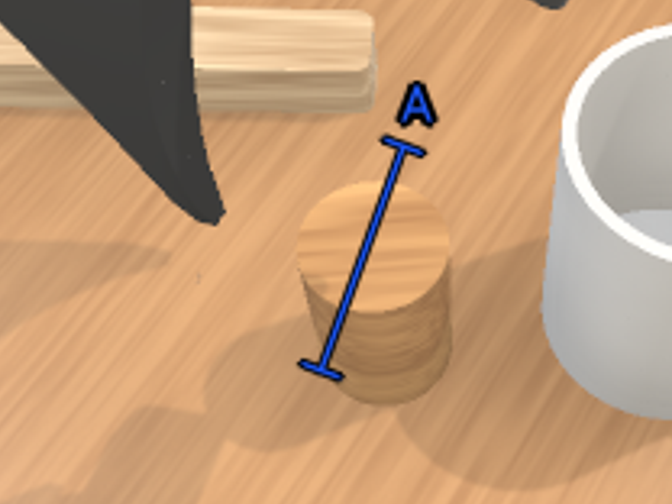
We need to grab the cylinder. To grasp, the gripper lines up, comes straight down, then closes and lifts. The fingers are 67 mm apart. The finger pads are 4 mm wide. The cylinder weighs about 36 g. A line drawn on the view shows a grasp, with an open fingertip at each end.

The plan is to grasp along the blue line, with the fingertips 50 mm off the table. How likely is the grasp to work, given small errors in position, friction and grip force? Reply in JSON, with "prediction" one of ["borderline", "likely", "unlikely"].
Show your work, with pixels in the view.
Open fingertips: (320, 370) and (403, 146)
Way in: clear.
The fingers overlap it by 4 mm from their tips.
Width at the pads: 37 mm
Once gripped, the pads press on it about 5° from head-on.
Weight: about 36 g
Center of mass: (380, 299), 3 mm horizontally from the middle of where it's gripped
The pads can hold that.
Answer: {"prediction": "likely"}
